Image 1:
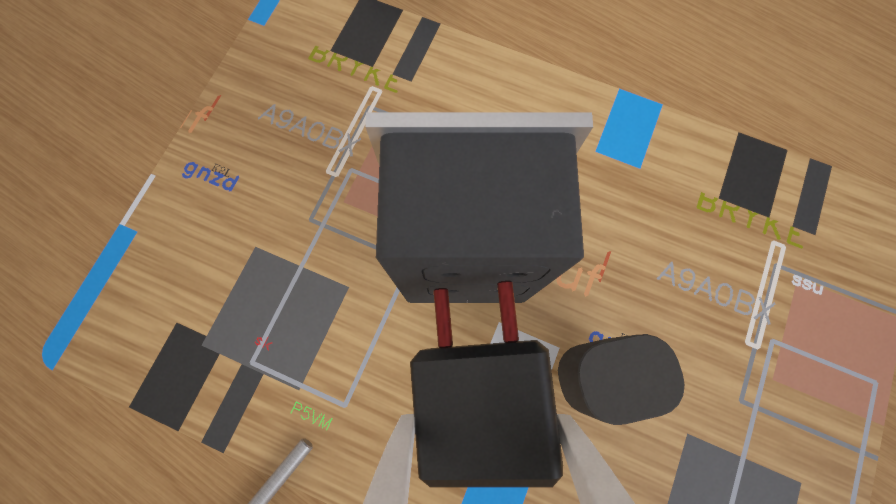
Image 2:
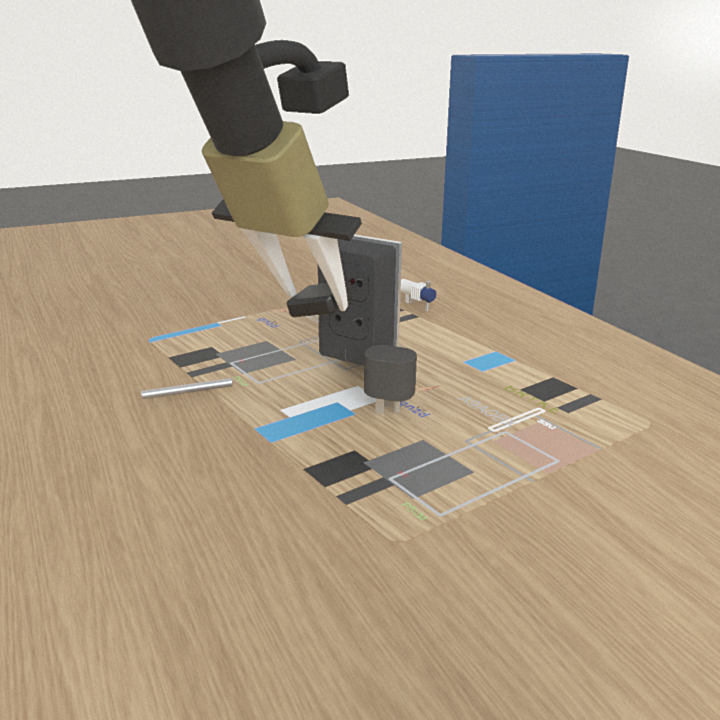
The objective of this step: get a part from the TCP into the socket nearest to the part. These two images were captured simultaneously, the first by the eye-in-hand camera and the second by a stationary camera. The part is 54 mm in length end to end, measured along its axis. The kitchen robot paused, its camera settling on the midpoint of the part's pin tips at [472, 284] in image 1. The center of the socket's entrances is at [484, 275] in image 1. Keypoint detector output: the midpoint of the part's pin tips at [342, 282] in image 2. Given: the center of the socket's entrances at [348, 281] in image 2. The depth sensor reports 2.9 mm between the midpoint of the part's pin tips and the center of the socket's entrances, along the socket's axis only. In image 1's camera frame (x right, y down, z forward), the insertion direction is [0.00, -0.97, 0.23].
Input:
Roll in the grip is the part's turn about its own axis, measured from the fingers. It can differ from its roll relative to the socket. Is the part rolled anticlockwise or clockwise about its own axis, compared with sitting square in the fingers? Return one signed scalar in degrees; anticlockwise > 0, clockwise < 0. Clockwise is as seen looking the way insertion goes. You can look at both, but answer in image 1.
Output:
15
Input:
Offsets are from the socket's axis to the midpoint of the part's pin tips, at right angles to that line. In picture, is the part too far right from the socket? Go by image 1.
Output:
No
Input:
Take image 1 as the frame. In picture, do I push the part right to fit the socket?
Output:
Yes
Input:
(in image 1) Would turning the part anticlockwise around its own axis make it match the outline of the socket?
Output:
No
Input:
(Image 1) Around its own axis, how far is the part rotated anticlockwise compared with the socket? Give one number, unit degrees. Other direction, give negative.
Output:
15
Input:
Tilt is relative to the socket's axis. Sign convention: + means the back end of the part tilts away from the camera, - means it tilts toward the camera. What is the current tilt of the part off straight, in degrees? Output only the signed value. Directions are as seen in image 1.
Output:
+4
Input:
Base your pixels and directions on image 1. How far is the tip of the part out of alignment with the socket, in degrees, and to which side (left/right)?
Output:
5 degrees, left
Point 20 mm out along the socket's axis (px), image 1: [485, 345]
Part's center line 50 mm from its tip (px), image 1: [490, 468]
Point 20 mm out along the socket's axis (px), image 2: [334, 288]
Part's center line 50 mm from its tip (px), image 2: [310, 306]
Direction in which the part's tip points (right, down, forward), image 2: [0.43, -0.43, 0.79]
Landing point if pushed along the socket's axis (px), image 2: [344, 281]
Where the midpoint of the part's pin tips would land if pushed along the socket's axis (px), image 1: [471, 275]
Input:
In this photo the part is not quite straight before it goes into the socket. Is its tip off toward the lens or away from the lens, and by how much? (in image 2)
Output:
Away from the lens, 2°
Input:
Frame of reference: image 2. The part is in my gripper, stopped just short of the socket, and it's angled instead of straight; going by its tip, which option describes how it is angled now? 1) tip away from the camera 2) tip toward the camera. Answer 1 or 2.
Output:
1
